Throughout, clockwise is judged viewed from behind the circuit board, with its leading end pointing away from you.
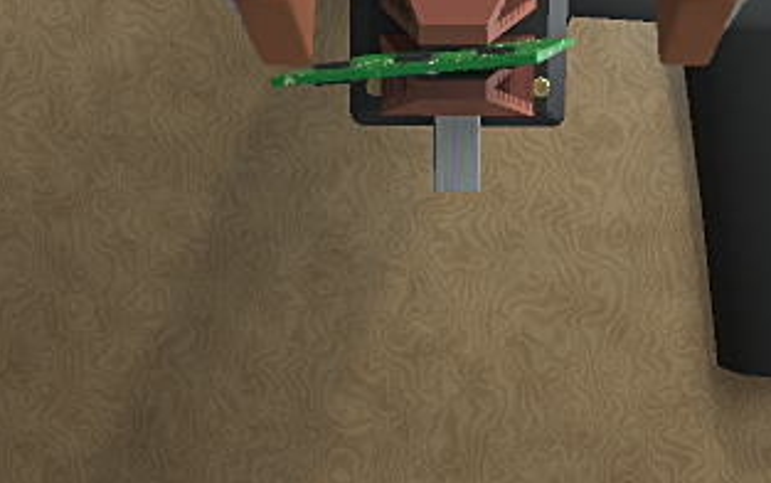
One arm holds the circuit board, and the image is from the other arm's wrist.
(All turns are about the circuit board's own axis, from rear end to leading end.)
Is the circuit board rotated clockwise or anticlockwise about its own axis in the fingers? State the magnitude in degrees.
7° clockwise
